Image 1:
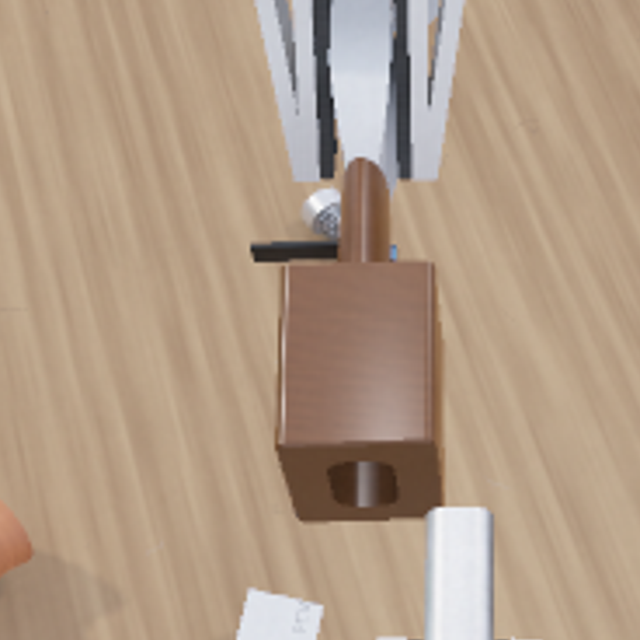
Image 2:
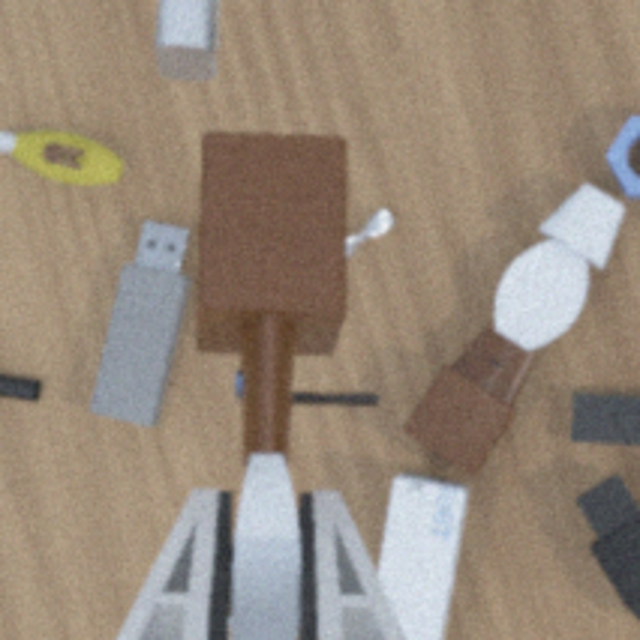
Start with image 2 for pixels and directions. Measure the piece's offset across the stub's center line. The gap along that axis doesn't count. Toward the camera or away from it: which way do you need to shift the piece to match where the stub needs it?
Toward
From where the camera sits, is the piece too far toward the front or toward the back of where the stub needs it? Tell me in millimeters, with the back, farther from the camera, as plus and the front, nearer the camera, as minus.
+8.0 mm
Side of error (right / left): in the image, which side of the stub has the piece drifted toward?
Right
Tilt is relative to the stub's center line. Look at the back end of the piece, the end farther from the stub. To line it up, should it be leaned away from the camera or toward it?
Away
